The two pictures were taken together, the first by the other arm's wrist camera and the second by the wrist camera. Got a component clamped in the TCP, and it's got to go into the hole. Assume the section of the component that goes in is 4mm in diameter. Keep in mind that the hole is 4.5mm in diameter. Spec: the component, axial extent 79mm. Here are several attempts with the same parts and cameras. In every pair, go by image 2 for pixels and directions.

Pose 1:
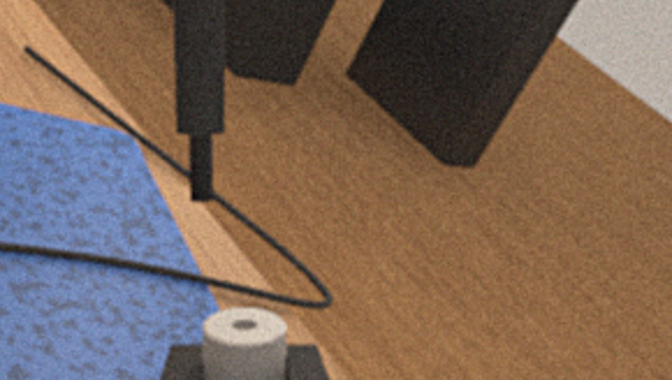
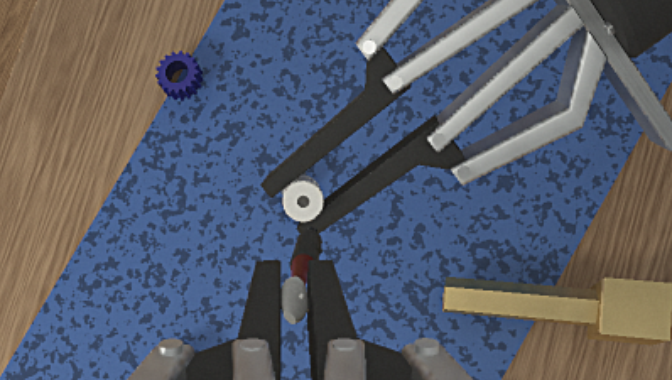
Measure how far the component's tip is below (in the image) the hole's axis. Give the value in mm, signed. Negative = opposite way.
+8
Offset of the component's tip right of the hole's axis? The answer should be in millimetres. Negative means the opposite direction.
+2
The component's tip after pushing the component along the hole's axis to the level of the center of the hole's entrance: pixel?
(309, 222)

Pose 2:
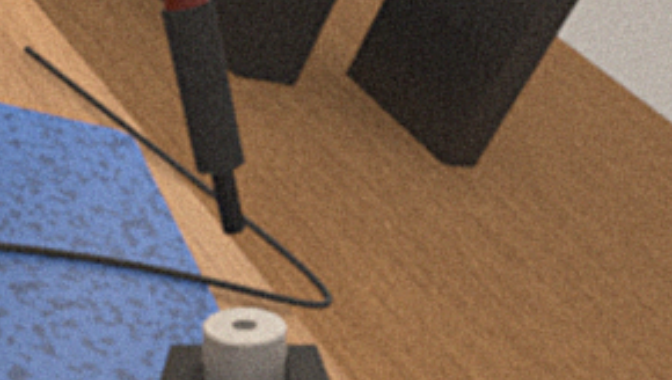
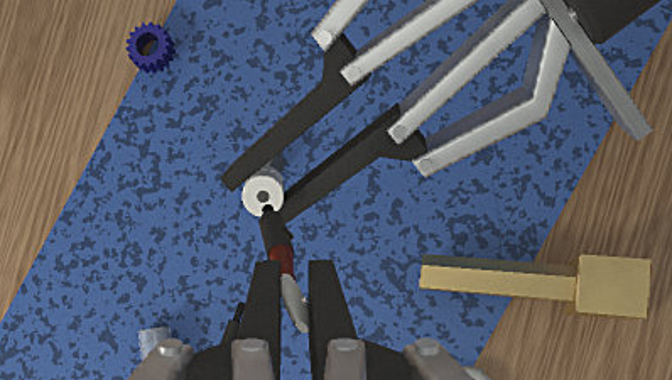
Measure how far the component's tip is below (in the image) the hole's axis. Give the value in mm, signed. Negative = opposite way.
+1
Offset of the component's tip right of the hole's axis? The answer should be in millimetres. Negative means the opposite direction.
+2
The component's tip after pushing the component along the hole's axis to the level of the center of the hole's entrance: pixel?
(268, 198)

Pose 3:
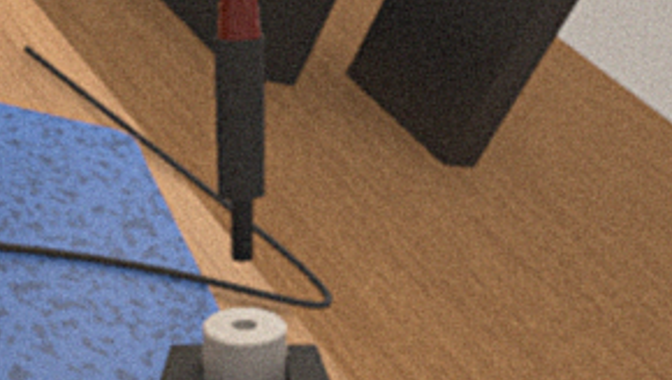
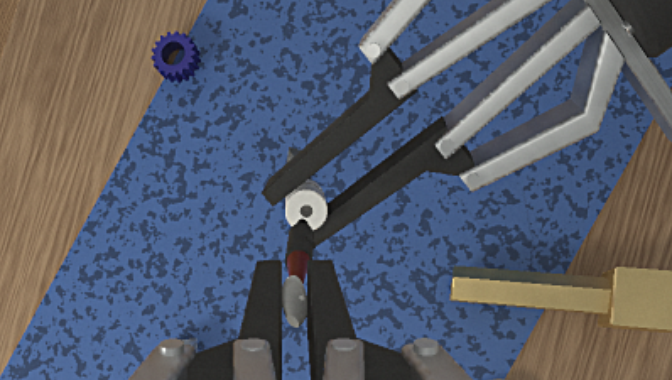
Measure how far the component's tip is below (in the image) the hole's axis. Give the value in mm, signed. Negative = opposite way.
+2
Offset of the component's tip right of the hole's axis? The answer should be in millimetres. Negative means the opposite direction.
-2
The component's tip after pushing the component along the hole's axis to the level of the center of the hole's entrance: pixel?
(301, 216)
